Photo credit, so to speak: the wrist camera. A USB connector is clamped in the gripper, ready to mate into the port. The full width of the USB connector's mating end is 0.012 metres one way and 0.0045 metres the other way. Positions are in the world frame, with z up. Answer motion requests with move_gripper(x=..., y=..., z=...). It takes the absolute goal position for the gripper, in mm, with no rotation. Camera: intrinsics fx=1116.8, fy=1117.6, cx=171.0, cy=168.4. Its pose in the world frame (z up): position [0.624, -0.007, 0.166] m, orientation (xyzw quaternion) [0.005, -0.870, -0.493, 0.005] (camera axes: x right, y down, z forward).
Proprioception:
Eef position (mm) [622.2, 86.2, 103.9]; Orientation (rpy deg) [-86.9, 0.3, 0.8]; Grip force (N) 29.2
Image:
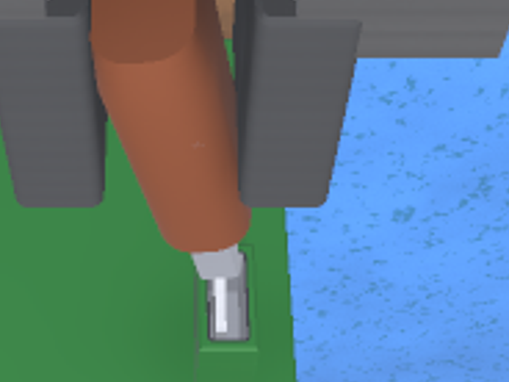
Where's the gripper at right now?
[622.2, 86.2, 103.9]

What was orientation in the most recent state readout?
[-86.9, 0.3, 0.8]

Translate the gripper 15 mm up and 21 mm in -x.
move_gripper(x=601.2, y=86.2, z=118.9)
